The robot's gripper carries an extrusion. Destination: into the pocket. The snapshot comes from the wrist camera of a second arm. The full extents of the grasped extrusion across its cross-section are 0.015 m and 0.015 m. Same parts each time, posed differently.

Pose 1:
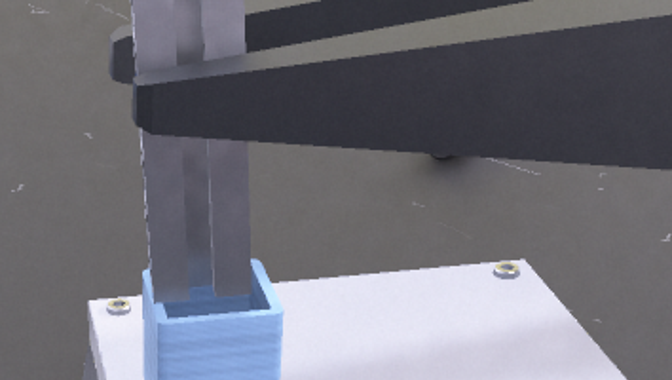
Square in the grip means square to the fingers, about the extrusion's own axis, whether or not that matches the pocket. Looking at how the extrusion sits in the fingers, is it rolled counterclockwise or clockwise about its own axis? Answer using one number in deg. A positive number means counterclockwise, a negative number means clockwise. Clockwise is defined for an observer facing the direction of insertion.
-7.8

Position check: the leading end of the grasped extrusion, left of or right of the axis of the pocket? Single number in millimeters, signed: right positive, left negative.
-1.9

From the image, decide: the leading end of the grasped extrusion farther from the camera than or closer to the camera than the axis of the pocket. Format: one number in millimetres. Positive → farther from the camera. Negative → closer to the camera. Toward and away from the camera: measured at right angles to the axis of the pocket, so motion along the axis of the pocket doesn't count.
0.7
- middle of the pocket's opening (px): [210, 290]
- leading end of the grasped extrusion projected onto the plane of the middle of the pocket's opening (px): [198, 288]
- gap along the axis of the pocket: 2.0 mm

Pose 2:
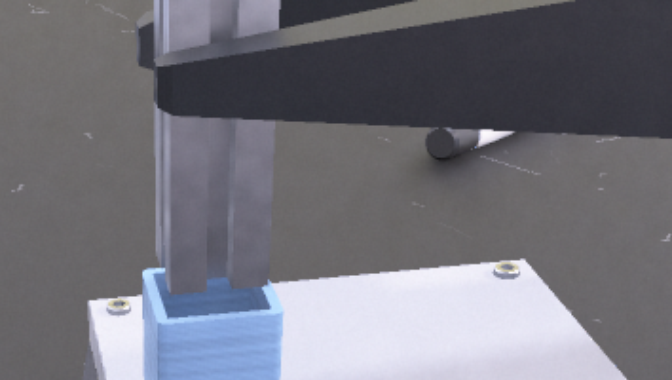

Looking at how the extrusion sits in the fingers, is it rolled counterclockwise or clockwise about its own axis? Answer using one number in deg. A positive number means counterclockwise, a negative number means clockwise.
0.0

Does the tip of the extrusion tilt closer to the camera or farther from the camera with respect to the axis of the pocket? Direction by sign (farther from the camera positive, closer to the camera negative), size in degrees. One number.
0.0

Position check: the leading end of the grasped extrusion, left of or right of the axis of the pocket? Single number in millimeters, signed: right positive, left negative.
0.0

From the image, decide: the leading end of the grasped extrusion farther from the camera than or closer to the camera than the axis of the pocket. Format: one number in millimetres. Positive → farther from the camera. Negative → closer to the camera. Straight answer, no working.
0.0
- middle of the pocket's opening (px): [210, 290]
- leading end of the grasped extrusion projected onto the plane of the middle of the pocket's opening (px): [210, 290]
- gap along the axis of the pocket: 3.8 mm

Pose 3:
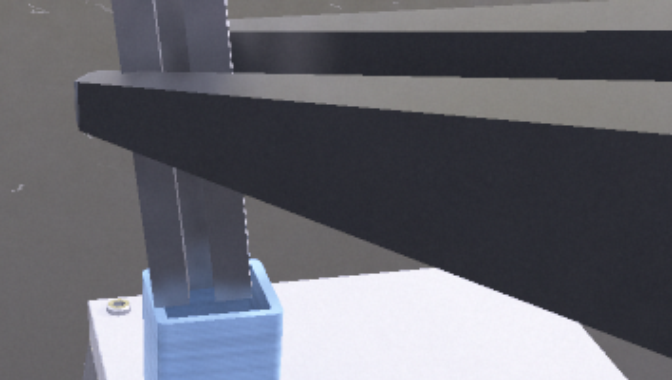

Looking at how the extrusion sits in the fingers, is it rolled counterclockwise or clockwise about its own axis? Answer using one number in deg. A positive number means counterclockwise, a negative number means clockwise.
29.5

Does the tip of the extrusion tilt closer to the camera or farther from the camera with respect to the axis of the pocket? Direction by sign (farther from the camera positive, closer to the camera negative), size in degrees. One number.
4.6

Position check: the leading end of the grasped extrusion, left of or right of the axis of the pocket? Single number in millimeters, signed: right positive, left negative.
-1.3

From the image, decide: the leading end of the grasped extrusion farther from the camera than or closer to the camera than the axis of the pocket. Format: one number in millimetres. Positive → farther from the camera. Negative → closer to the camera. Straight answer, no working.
1.4
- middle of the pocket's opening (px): [210, 290]
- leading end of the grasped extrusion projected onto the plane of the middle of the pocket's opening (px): [202, 286]
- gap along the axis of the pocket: 1.5 mm

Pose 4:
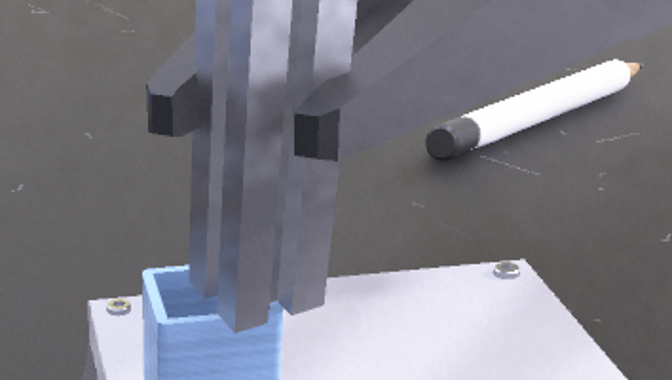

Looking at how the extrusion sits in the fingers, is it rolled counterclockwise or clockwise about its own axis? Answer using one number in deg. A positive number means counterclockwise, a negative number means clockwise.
-32.4

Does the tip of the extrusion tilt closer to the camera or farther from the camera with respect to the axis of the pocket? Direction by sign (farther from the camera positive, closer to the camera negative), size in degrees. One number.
9.6

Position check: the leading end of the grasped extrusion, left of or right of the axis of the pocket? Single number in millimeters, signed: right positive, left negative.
6.8

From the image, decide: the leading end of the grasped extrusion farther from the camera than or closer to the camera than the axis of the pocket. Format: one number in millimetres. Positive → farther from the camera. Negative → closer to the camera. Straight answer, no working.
-5.2
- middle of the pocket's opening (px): [210, 290]
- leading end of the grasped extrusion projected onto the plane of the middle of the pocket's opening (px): [254, 305]
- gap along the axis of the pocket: 2.3 mm

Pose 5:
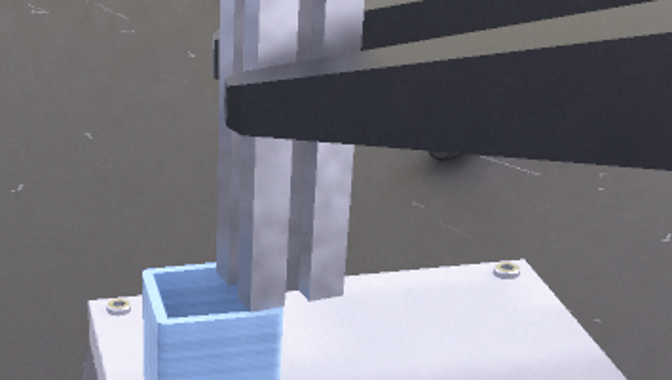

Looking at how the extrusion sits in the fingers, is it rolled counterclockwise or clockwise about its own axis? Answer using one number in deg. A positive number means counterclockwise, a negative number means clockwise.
15.3

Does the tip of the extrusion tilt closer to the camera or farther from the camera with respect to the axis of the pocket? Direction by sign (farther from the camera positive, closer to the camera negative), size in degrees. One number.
0.5

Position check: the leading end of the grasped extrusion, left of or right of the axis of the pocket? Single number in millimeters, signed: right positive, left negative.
10.5
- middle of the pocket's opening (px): [210, 290]
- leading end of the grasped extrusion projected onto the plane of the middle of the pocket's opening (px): [278, 284]
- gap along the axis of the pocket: 0.2 mm

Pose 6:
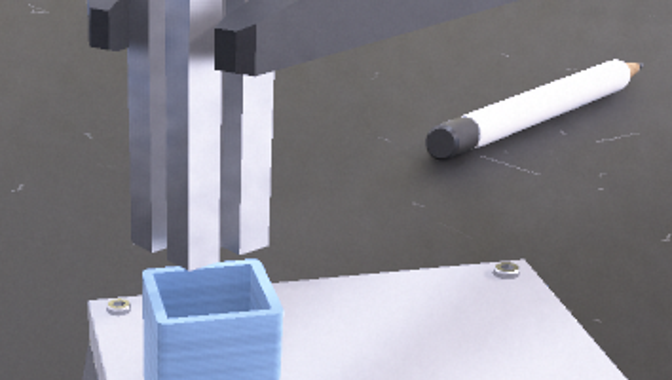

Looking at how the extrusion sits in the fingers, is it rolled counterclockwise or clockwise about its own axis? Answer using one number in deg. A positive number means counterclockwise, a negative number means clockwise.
-18.6

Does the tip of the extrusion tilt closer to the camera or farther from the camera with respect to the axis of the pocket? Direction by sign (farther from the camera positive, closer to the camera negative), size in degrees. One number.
-2.7

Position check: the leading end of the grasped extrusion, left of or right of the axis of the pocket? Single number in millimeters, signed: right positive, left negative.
-1.9
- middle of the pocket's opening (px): [210, 290]
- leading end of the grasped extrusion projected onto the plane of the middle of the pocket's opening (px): [198, 291]
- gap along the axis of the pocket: 8.3 mm

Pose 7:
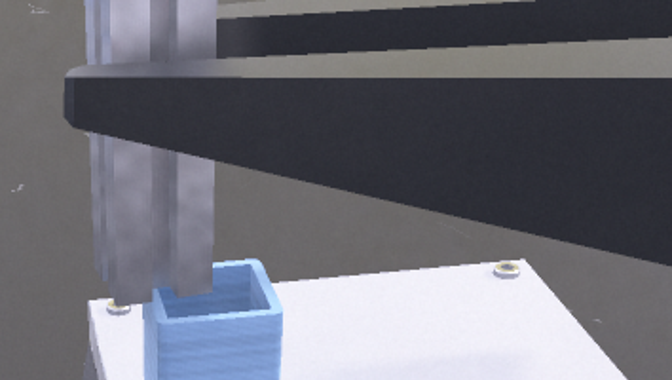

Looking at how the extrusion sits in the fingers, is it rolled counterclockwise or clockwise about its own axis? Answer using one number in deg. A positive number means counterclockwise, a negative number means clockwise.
25.6

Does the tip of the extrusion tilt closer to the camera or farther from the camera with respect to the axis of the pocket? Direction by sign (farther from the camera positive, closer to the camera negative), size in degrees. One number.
-0.1

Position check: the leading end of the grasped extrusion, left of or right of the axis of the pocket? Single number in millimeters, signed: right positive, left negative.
-9.2
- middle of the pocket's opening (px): [210, 290]
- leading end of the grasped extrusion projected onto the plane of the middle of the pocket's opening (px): [151, 295]
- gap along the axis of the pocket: 2.9 mm

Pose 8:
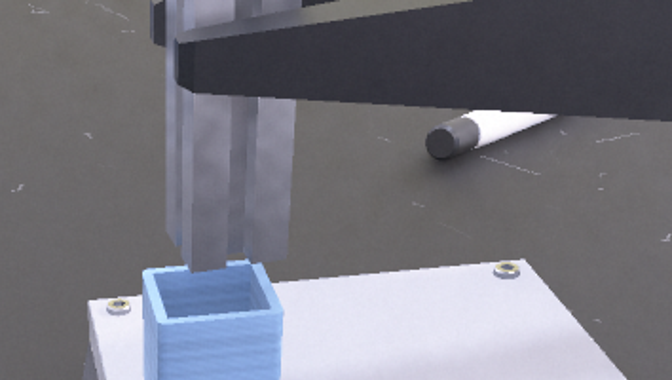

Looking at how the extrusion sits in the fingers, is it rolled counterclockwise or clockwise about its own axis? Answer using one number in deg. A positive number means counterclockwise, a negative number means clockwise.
4.4

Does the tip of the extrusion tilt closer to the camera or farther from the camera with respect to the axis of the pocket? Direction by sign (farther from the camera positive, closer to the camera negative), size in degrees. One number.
2.2

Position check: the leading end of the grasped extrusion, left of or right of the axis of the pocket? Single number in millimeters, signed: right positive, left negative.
2.1

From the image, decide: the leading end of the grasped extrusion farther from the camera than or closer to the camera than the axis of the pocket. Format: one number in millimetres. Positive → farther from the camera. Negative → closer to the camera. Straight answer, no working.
2.9
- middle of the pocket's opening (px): [210, 290]
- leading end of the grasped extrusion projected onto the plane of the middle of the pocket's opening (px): [224, 282]
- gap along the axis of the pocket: 6.6 mm
